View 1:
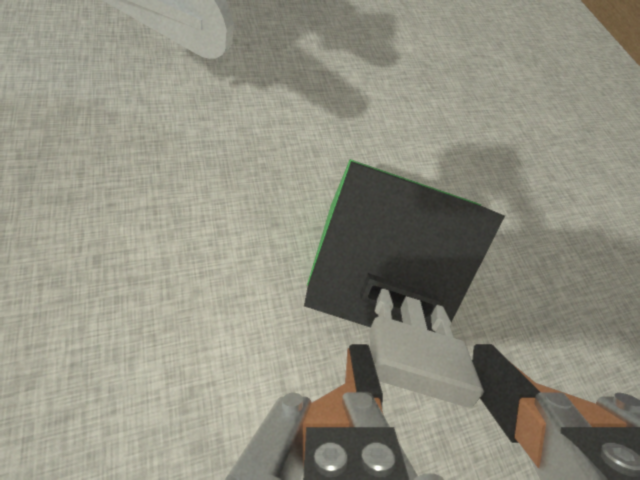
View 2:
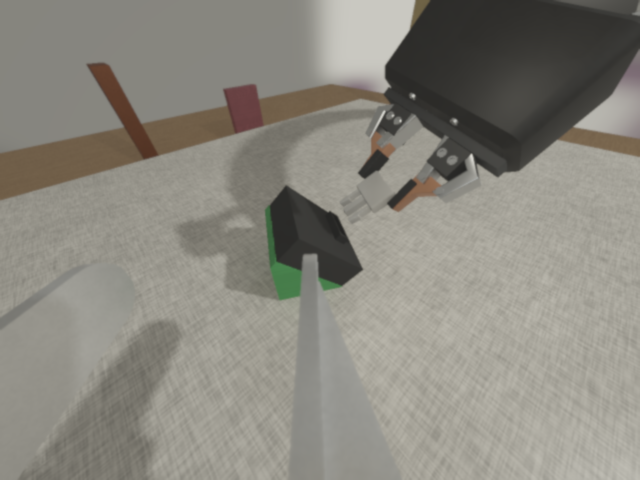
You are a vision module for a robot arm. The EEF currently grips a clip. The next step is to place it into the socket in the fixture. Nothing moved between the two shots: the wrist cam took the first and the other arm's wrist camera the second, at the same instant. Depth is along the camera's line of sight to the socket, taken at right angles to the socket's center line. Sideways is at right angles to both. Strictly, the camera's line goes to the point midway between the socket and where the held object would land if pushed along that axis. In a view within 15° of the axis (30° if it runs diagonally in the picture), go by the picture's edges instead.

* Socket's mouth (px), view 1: (400, 301)
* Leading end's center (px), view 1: (410, 303)
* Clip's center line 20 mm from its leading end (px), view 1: (417, 340)
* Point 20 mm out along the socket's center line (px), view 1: (411, 326)
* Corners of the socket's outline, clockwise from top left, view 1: (372, 284), (434, 304), (428, 317), (367, 297)
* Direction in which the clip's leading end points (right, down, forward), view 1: [0.12, -0.43, 0.89]
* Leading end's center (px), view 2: (345, 212)
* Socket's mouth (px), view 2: (339, 224)
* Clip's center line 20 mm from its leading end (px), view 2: (366, 197)
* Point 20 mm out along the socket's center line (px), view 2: (356, 207)
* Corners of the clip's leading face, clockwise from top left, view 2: (339, 201), (342, 205), (352, 224), (348, 220)
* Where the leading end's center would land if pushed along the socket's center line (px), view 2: (335, 222)
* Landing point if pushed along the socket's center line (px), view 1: (403, 290)

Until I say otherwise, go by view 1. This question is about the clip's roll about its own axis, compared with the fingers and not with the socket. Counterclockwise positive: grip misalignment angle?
-15°

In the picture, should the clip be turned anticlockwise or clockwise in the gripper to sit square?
anticlockwise

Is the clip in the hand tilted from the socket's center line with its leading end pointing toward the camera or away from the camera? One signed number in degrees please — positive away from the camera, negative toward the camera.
-7

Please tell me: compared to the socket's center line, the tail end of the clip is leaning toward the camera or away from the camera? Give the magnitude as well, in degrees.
7 degrees away

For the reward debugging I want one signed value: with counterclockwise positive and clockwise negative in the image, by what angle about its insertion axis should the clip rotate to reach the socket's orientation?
-2°

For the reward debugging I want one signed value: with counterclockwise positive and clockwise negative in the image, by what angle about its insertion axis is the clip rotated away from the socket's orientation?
2°

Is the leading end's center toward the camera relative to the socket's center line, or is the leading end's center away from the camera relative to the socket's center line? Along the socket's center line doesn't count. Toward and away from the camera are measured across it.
Toward

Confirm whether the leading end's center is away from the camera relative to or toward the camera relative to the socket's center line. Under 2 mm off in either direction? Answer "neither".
Toward

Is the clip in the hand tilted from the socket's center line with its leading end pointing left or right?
Right

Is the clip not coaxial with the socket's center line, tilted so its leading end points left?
No

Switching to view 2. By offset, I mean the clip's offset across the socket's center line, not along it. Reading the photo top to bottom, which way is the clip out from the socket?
Toward the top

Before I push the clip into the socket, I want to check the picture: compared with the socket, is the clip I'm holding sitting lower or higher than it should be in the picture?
higher

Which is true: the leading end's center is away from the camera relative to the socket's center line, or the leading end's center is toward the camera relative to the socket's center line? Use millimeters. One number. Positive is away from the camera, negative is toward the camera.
-3.9

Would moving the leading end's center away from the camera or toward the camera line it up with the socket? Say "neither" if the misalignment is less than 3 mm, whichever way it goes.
Away
